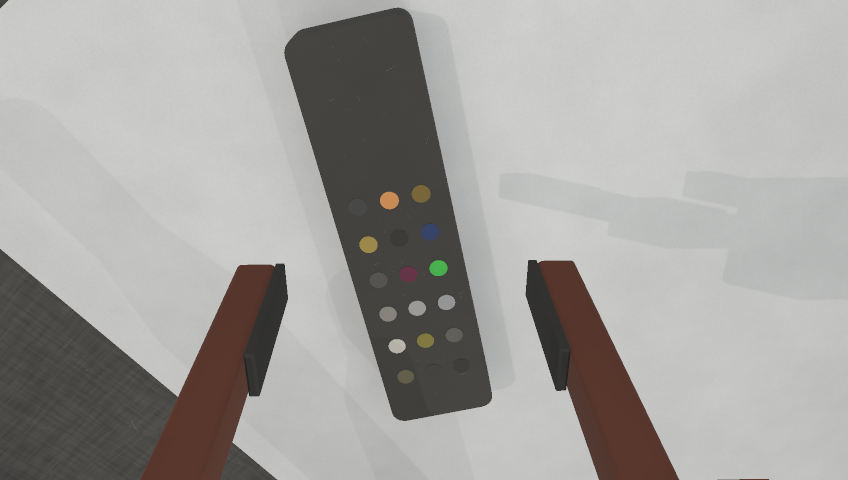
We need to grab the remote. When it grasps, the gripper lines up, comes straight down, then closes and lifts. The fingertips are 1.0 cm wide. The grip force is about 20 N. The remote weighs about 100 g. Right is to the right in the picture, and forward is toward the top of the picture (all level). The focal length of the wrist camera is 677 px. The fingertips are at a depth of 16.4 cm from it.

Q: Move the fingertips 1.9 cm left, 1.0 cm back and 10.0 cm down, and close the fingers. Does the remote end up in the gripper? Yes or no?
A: No

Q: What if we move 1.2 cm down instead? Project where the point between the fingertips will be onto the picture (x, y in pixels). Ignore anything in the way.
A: (406, 257)

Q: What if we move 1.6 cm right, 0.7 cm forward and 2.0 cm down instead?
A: (465, 218)

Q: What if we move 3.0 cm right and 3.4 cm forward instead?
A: (539, 143)

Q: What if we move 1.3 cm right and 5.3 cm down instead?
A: (449, 194)

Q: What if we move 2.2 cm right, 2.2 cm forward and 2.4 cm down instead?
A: (489, 159)

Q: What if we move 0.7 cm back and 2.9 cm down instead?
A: (406, 250)

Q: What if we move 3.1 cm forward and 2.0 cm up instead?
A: (406, 190)

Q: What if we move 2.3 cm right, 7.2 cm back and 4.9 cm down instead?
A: (473, 388)
